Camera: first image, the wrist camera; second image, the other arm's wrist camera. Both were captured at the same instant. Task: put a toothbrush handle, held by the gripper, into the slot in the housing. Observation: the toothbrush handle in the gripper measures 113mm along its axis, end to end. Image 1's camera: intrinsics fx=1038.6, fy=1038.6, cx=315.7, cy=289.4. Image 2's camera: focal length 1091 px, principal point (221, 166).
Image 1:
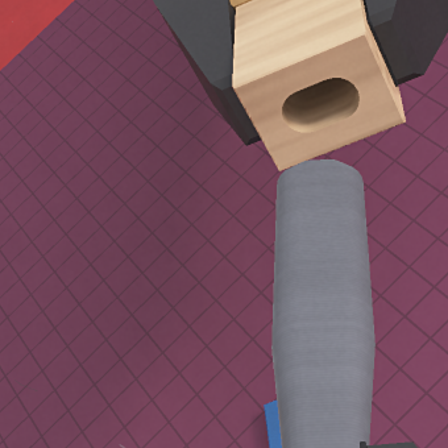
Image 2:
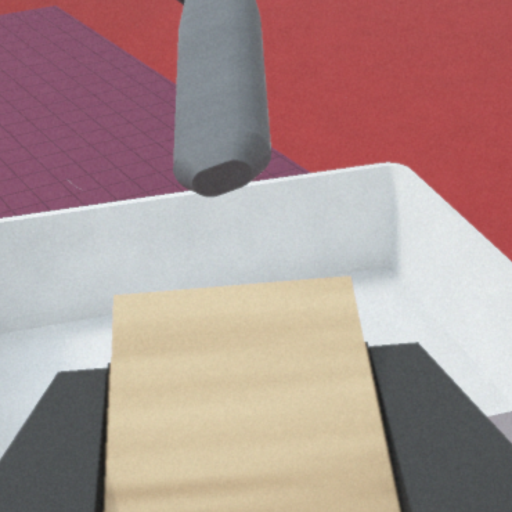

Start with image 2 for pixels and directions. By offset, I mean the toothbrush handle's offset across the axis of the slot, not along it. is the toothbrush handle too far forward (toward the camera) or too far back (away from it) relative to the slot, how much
too far forward, 3.8 mm
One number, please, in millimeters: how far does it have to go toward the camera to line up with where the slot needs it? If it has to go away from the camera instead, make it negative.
-3.8 mm
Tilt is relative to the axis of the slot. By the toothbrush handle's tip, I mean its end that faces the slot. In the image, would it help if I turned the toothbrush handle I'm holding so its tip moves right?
Yes
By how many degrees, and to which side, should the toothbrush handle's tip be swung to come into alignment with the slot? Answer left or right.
2 degrees, right
